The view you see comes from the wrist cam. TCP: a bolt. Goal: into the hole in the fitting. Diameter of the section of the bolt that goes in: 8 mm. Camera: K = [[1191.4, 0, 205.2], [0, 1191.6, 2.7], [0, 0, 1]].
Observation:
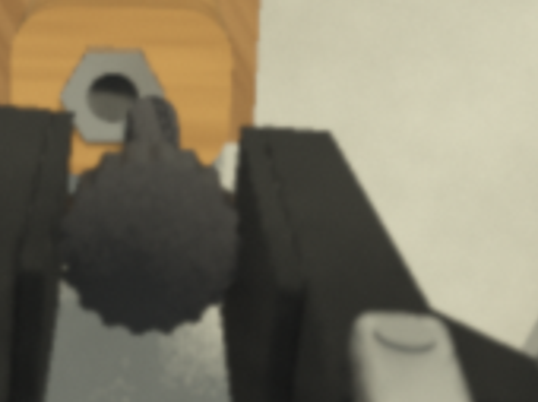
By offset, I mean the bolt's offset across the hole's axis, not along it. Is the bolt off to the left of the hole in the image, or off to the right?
It's off to the right.
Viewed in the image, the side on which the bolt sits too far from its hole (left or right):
Right
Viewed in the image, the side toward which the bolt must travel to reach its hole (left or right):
Left
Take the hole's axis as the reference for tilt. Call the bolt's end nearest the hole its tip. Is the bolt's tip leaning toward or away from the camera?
It's leaning away from the camera.
